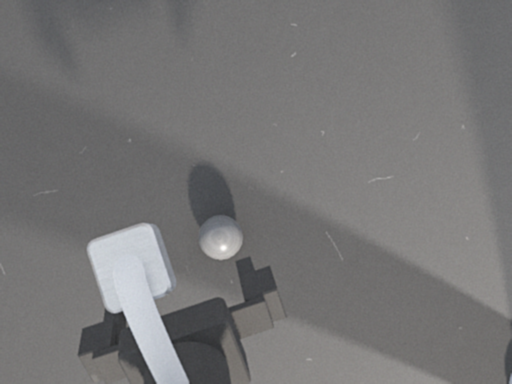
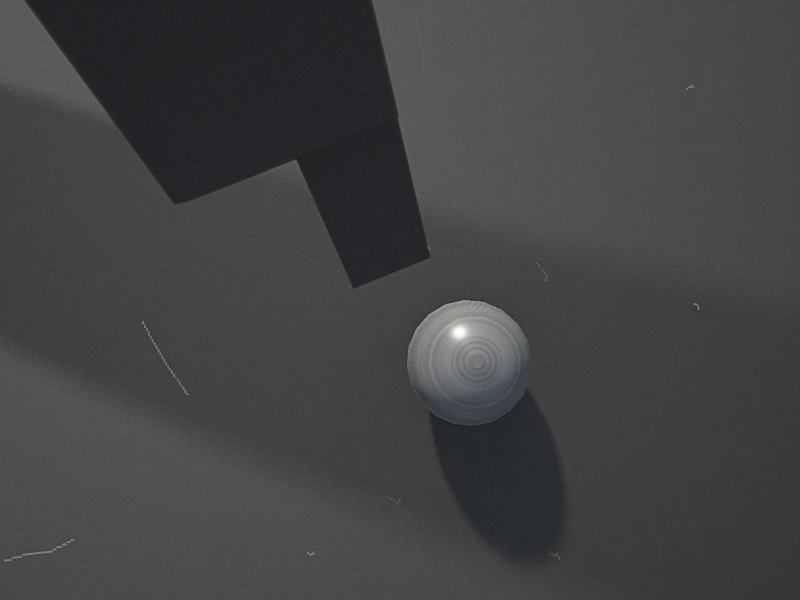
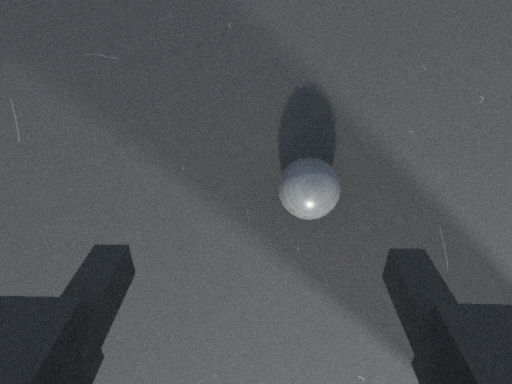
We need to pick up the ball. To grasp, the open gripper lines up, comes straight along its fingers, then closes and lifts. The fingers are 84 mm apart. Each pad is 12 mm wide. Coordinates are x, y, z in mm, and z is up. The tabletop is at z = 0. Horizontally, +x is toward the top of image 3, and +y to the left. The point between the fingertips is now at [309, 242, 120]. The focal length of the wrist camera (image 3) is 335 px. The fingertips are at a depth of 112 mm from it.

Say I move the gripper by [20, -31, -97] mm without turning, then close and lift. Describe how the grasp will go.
It's held firmly, and lifts cleanly.

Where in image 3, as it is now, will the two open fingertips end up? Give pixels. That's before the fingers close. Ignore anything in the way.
[242, 193] and [378, 195]
